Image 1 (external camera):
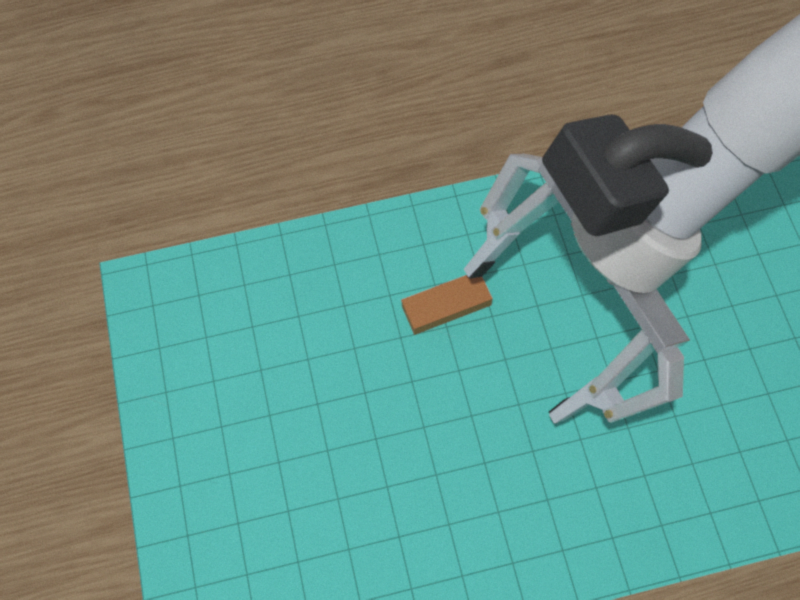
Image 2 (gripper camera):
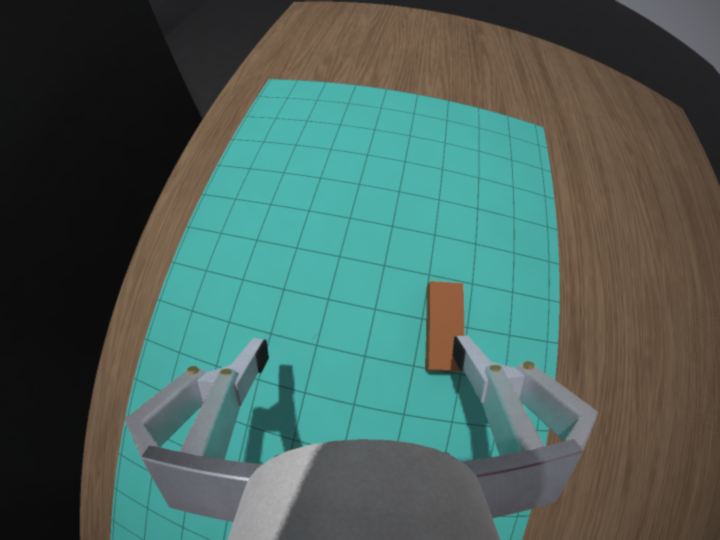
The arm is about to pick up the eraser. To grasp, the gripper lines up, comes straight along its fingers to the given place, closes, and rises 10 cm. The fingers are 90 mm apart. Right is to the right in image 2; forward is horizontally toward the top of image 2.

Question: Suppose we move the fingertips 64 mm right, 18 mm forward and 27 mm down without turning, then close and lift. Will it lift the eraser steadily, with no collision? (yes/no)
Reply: yes

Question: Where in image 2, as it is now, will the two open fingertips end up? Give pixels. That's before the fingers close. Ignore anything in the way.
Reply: (394, 325) and (534, 318)
